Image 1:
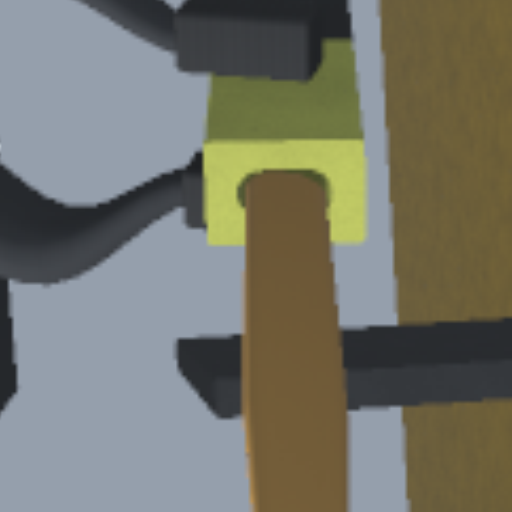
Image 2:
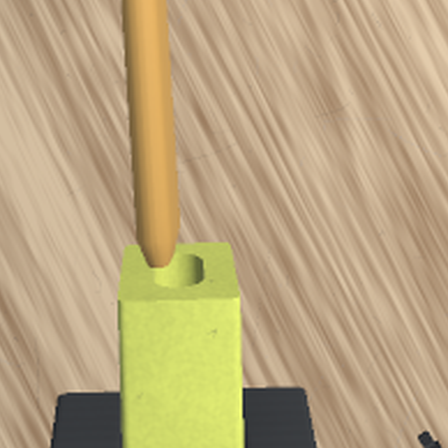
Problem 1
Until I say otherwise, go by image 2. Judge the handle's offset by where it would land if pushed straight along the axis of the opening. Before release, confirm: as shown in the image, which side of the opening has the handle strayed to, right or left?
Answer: Left

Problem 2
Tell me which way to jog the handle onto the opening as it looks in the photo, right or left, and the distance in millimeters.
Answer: Right, 2.3 millimeters

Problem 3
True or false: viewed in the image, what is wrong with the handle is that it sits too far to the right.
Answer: False

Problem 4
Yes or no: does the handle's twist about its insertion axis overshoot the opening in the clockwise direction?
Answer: Yes

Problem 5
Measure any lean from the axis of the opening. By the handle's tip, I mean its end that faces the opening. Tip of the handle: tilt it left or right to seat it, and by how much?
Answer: Left by 1.9°
